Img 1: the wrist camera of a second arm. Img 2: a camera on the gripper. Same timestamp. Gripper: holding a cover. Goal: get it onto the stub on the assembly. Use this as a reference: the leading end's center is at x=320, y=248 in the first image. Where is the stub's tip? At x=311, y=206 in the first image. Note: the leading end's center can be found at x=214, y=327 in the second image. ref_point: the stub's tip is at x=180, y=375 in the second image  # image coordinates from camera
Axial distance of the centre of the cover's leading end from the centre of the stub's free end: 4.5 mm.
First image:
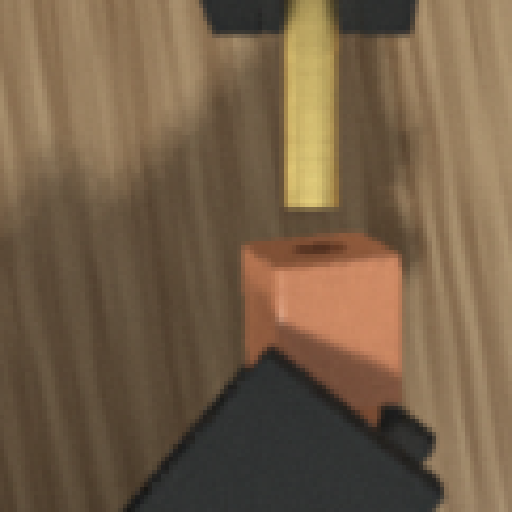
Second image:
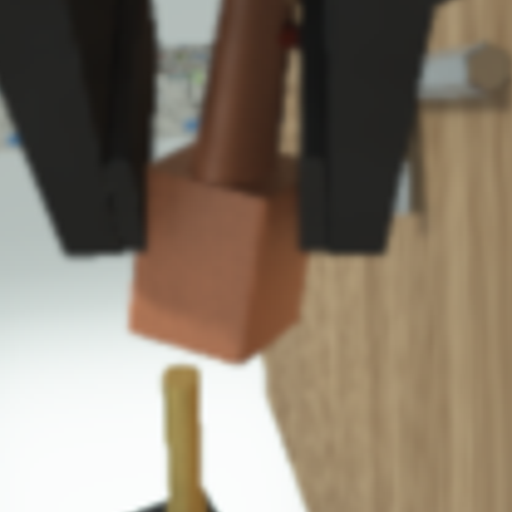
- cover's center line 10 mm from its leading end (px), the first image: x=322, y=340
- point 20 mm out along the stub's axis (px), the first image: x=312, y=402
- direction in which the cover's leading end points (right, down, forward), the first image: [-0.01, -0.99, -0.16]
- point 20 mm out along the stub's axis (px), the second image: x=173, y=170
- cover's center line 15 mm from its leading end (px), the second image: x=234, y=173
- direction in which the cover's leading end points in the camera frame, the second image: [-0.15, 0.89, 0.43]
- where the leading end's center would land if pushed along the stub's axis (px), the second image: x=215, y=371
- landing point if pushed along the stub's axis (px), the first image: x=319, y=204
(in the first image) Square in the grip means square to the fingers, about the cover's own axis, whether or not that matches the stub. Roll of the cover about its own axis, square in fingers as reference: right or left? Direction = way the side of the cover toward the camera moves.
right
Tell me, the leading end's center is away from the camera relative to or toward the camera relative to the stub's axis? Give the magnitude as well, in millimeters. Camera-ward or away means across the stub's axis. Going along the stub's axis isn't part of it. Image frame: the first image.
3.2 mm away
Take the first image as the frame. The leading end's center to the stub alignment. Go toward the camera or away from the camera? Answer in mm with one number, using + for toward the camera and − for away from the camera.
3.2
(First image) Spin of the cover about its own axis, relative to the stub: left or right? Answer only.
right
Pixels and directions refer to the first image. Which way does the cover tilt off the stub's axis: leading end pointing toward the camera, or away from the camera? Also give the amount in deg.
8.3° toward
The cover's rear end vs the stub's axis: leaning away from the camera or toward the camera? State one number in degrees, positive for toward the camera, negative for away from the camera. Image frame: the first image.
-8.3
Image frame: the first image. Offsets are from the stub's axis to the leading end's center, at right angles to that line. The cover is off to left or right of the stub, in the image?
Right
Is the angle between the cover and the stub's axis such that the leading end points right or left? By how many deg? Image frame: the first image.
1.1° left
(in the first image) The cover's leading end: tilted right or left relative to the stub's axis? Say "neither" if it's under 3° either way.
neither
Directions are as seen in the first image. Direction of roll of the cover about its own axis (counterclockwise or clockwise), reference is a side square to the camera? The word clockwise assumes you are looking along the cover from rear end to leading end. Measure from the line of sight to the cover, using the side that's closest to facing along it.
clockwise
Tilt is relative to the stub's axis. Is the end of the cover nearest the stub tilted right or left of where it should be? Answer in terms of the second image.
left
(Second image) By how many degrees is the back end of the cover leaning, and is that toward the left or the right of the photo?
8.3°, toward the right.
